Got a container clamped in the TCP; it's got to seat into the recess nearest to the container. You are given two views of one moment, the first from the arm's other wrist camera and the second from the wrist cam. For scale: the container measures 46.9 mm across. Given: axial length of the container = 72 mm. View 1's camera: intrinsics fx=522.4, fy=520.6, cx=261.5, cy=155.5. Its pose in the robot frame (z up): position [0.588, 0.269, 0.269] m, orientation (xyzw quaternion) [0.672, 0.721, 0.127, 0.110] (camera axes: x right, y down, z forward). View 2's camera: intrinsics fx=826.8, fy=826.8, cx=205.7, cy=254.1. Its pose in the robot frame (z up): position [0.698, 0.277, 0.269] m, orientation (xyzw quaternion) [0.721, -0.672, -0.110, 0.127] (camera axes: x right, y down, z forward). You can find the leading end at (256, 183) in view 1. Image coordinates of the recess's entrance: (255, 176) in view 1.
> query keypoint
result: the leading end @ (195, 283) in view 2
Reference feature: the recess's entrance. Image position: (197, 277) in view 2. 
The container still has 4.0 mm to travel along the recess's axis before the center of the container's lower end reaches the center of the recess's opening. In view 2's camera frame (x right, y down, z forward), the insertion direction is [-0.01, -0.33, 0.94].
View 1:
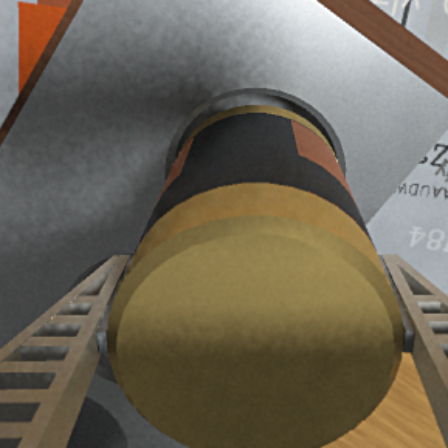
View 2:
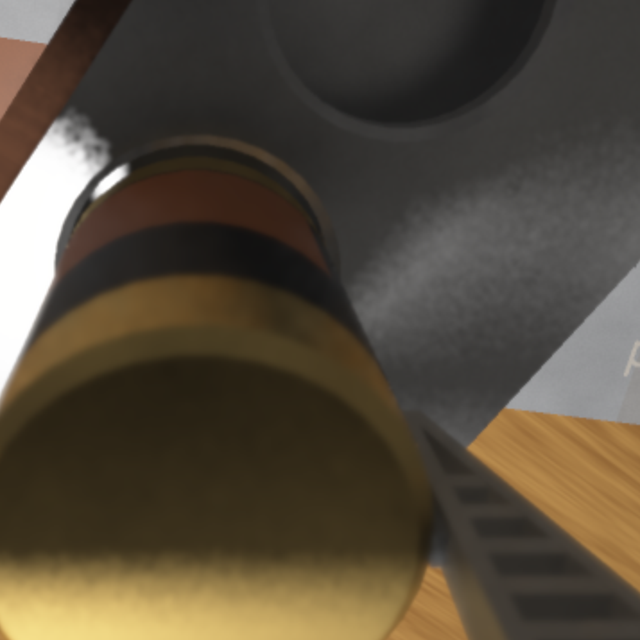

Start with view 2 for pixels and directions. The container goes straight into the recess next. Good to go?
Yes. It's lined up and straight, so slide it straight in.
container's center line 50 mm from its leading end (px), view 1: (256, 280)
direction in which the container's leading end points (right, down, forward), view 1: [-0.01, -0.33, 0.94]
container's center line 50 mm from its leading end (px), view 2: (196, 434)
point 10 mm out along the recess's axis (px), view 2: (197, 298)
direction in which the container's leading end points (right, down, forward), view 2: [-0.01, -0.33, 0.94]
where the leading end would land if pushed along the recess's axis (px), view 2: (195, 275)
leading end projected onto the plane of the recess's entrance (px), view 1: (256, 178)
